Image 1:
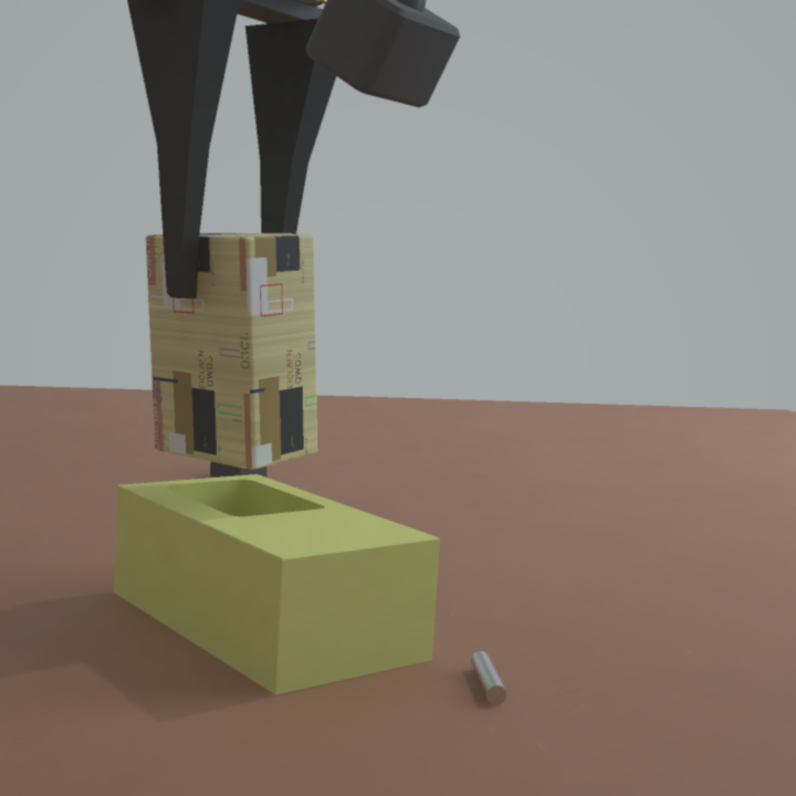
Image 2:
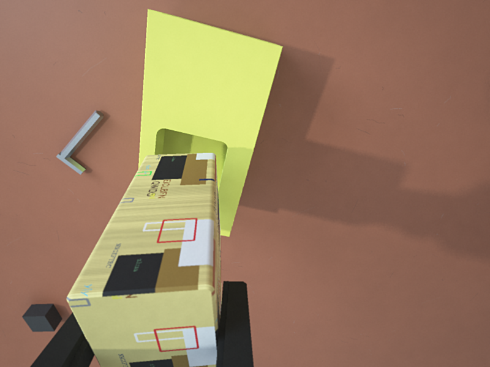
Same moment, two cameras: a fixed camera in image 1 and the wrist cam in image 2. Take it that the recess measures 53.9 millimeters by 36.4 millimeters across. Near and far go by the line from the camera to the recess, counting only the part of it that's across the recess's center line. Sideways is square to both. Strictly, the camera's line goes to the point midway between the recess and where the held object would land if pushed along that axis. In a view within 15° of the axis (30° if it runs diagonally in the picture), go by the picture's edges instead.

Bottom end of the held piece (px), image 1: (235,451)
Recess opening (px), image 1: (242,496)
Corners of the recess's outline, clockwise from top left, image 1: (159,485), (248,478), (330,507), (235,517)
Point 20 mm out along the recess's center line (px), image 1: (245,439)
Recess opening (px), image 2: (186,180)
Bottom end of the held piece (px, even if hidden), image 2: (186,198)
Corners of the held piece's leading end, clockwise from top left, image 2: (146,155), (214,153), (219,233), (162,237)
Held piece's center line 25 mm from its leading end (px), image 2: (180,231)
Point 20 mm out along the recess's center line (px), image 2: (178,200)
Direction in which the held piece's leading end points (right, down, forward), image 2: [-0.09, -0.50, 0.86]
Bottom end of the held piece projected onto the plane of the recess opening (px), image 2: (192,182)
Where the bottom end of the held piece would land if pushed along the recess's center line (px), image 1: (233,496)
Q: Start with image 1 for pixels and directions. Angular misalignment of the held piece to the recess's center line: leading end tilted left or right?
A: Right
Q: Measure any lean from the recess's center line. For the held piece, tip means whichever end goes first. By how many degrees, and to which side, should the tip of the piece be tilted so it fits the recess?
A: 4° to the left
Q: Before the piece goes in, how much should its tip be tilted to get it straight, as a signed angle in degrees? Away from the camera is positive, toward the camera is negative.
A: -3°
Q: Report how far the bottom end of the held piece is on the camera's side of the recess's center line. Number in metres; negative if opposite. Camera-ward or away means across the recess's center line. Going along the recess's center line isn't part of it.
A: 0.0011
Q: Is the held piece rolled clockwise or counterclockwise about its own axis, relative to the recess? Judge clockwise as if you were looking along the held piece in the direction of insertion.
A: Counterclockwise
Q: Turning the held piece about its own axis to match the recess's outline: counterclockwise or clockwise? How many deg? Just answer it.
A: 14° clockwise
